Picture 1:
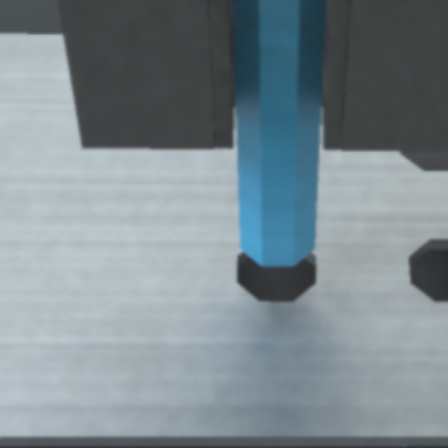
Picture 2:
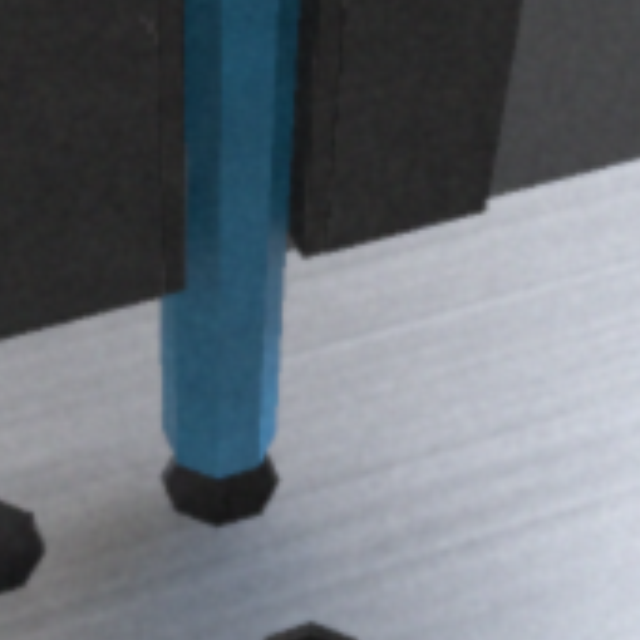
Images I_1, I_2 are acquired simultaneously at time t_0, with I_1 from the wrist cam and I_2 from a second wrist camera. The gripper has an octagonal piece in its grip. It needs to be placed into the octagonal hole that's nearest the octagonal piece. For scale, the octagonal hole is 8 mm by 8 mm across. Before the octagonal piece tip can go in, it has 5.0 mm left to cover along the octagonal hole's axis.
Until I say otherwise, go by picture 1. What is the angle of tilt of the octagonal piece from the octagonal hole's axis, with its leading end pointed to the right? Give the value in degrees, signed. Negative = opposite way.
0
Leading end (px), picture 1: (277, 238)
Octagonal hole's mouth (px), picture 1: (276, 269)
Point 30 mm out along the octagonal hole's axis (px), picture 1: (278, 46)
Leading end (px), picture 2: (219, 435)
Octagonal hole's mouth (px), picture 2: (220, 478)
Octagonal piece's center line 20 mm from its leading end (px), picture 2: (222, 232)
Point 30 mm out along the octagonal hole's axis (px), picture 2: (224, 172)
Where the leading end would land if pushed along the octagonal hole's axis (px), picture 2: (218, 477)
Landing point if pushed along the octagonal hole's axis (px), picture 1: (277, 269)
